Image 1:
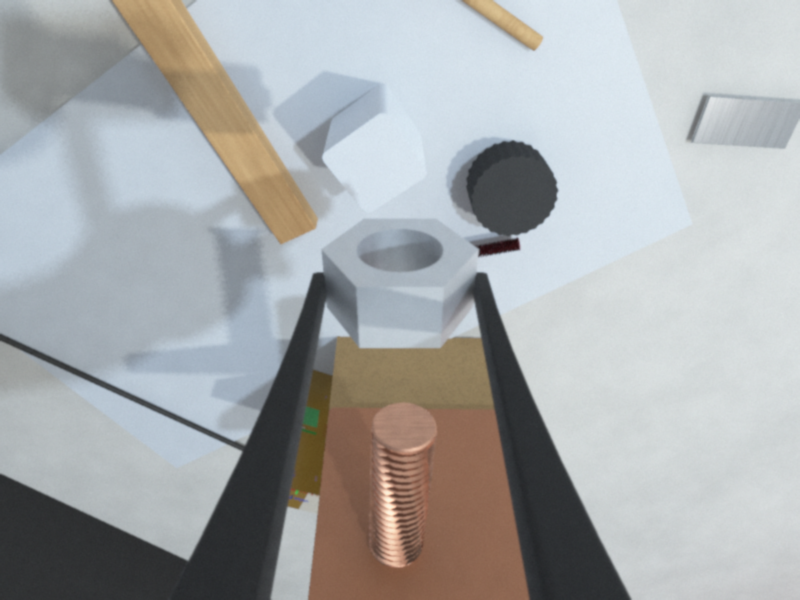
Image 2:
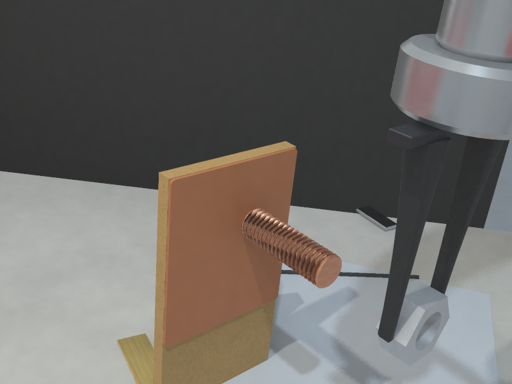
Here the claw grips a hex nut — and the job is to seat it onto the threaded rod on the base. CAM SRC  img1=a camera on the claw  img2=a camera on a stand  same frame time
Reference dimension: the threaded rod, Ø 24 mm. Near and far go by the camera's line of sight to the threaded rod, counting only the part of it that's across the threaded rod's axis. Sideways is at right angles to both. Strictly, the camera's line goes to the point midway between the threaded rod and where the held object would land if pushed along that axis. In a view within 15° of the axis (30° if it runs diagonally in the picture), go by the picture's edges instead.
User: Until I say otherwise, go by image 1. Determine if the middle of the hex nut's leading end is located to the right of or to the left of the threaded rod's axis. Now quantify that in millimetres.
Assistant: Left, 3.8 mm
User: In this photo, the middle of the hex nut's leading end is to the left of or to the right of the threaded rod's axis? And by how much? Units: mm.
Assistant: Left, 3.8 mm
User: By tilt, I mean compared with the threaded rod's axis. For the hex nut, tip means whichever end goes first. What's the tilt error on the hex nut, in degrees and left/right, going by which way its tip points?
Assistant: 2.5° right
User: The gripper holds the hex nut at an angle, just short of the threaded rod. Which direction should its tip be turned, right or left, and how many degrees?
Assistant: Left, 2.5 degrees
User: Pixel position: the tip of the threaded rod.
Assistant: [404, 424]
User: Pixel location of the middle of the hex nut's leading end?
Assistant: [400, 307]
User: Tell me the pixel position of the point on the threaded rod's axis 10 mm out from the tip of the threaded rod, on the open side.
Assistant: [405, 404]
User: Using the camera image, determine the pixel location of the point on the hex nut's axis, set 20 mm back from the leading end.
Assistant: [400, 250]
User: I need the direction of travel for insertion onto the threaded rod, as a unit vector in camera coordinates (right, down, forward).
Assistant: [-0.04, 0.82, 0.57]
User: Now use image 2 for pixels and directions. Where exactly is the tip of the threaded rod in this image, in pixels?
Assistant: [329, 272]
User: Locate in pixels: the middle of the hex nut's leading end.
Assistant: [398, 313]
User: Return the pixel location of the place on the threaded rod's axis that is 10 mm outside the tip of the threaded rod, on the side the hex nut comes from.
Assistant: [341, 280]
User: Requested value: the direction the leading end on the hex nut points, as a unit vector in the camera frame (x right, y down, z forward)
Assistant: [-0.68, -0.39, 0.62]
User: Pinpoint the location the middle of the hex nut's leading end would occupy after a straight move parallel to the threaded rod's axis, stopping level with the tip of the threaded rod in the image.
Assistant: [333, 270]
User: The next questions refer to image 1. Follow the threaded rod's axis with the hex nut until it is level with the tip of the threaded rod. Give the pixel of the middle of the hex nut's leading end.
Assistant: [393, 424]
